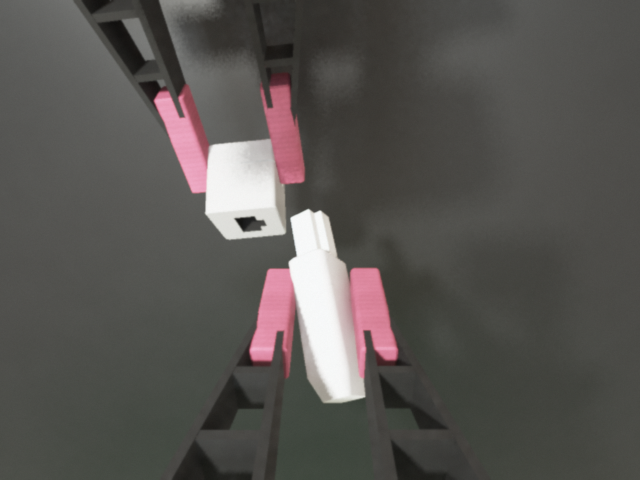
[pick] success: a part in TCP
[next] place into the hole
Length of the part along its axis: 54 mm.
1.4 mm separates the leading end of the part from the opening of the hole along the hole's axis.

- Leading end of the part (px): (309, 220)
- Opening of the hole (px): (248, 224)
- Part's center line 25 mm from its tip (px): (324, 293)
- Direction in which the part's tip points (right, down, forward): [-0.18, -0.87, 0.47]
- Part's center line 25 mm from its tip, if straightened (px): (314, 297)
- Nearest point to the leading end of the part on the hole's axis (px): (248, 228)
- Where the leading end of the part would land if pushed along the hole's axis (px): (309, 216)

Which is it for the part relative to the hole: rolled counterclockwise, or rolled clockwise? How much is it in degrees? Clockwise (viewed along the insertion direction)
25° counterclockwise

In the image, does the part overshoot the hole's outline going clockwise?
No.

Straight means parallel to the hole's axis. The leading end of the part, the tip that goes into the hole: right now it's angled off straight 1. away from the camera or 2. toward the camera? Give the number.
1

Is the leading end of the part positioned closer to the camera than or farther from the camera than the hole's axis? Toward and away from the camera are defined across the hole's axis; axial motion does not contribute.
Closer
